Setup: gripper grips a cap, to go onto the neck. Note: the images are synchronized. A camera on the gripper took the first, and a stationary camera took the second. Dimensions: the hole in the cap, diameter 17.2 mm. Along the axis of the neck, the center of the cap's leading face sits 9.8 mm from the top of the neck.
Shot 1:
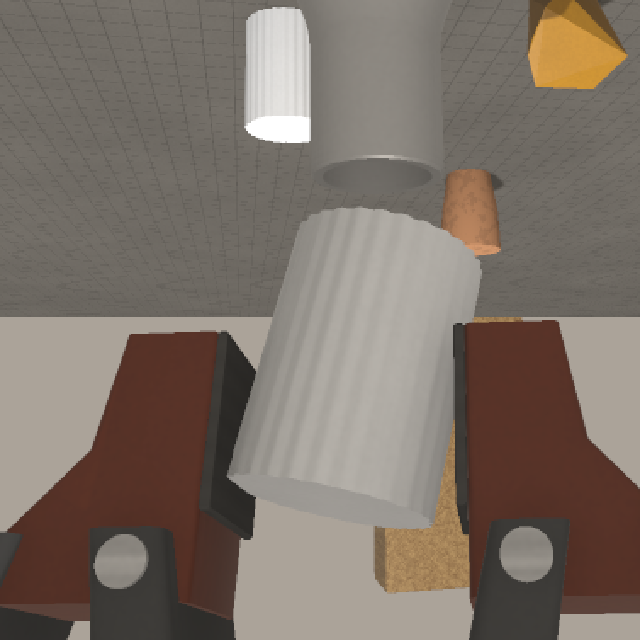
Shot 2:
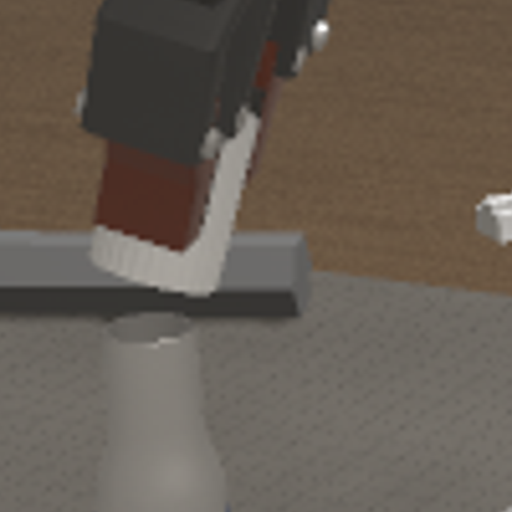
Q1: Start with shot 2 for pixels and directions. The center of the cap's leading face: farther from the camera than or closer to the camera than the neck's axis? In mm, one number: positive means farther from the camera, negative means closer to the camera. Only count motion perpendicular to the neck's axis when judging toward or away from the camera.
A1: -2.1
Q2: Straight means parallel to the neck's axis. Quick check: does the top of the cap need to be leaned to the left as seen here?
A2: Yes.
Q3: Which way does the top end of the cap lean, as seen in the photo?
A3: Right
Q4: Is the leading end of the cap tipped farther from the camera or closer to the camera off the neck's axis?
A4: Closer
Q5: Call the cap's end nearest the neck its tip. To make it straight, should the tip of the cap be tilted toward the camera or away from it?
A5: The tip should be tilted 6° away from the camera.
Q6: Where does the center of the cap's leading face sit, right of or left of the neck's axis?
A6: Right
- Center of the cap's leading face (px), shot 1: (389, 255)
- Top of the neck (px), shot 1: (377, 177)
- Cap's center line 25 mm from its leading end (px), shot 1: (337, 470)
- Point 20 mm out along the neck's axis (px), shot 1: (380, 346)
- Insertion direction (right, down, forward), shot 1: [-0.03, -0.99, 0.14]
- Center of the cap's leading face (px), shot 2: (152, 272)
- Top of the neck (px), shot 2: (147, 327)
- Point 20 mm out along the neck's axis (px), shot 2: (138, 209)
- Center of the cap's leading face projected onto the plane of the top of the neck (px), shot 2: (157, 331)
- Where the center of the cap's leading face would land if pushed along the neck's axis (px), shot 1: (388, 172)
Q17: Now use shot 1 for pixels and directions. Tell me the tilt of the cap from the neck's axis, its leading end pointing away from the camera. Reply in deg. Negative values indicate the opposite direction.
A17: 15
